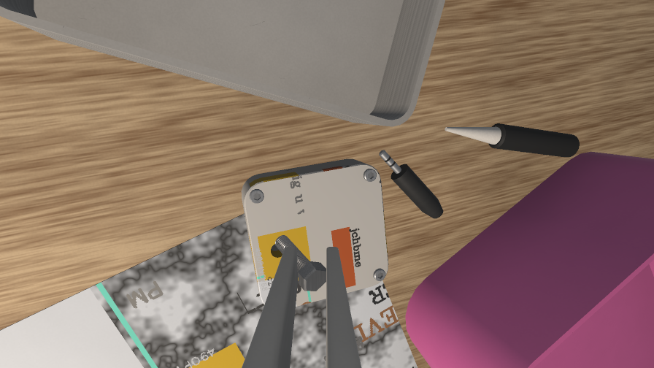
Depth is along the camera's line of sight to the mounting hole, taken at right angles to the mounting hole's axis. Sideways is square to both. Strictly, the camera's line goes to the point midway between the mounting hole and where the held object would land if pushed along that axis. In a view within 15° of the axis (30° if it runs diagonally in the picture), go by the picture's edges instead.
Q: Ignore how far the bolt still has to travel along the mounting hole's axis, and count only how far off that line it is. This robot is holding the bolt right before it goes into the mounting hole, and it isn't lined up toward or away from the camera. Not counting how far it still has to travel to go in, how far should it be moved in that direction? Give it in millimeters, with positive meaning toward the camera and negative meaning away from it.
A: -5.4 mm

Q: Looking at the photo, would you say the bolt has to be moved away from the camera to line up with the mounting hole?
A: Yes

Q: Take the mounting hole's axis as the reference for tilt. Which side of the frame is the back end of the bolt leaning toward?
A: Right

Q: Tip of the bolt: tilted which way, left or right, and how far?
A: 10° to the left

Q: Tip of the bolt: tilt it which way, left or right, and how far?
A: 10° to the right

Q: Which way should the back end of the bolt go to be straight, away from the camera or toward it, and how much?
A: Toward the camera, 18 degrees.

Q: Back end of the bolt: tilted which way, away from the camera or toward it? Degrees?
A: Away from the camera, 18°

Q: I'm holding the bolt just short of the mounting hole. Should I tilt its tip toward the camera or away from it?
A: Away from the camera.

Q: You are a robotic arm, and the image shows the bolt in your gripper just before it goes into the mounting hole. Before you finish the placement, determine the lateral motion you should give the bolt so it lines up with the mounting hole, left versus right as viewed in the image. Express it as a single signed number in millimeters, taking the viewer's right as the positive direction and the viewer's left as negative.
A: -2.7 mm

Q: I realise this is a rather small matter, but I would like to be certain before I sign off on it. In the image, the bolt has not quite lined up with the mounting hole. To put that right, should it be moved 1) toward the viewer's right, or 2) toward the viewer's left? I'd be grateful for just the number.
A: 2

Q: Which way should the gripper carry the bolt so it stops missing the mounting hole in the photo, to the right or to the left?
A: It should carry it to the left.
